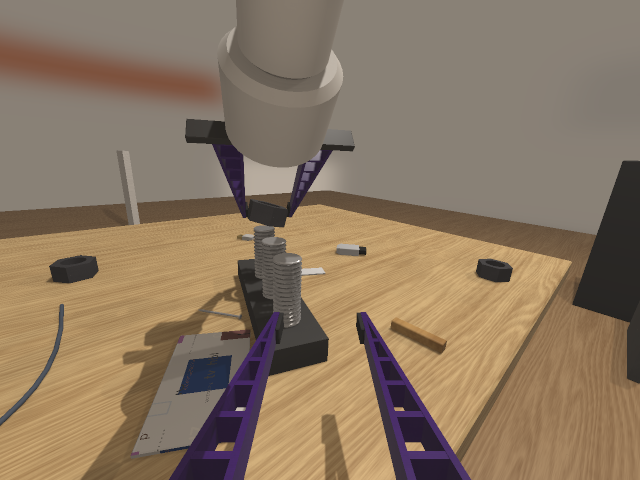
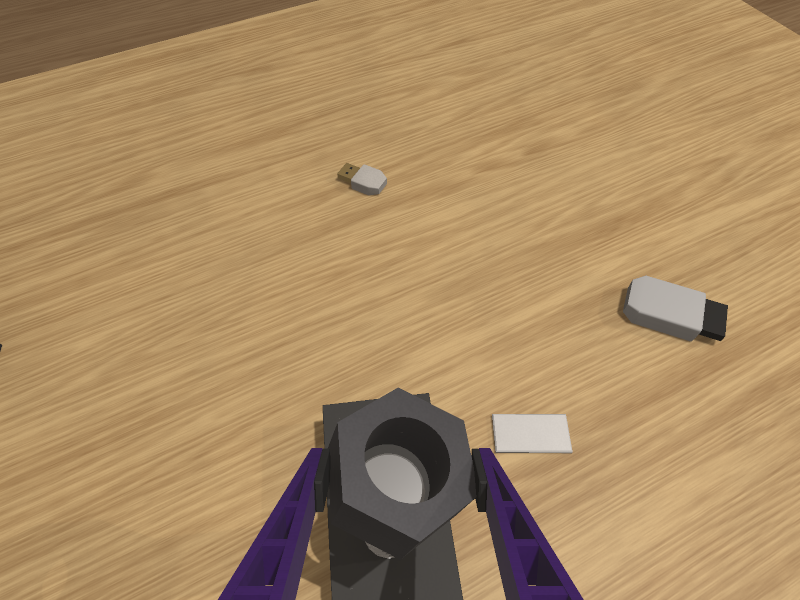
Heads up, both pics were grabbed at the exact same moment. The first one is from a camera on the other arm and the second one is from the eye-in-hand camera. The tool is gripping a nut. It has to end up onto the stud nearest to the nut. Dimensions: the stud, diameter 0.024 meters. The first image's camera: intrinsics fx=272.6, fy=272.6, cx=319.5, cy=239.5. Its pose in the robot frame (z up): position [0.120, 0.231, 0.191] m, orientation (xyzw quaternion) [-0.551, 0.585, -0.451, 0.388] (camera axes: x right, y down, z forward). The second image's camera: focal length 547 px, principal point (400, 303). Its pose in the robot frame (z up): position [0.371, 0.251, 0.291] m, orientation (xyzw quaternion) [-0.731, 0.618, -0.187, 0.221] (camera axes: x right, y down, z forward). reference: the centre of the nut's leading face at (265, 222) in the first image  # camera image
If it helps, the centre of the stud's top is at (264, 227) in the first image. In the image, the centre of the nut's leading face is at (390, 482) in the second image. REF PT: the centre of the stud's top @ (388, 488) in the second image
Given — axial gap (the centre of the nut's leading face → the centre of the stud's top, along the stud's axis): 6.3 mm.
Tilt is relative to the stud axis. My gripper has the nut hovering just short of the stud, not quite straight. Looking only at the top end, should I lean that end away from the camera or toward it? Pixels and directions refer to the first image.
Toward the camera.
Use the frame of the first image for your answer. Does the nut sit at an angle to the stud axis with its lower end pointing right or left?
left
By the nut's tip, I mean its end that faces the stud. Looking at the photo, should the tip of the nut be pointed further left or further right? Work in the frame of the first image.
It should be pointed further right.
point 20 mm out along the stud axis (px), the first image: (263, 209)
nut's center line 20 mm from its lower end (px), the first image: (269, 204)
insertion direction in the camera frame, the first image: [-0.04, 0.96, 0.29]
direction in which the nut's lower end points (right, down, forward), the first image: [-0.27, 0.95, 0.16]
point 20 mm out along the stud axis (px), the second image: (386, 469)
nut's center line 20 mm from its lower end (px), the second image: (407, 458)
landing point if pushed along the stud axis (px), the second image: (391, 488)
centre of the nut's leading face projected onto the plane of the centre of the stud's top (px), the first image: (265, 227)
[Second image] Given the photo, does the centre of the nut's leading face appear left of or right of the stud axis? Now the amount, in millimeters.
right, 1.0 mm
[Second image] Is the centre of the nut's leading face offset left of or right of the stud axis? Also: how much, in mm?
right, 1.0 mm
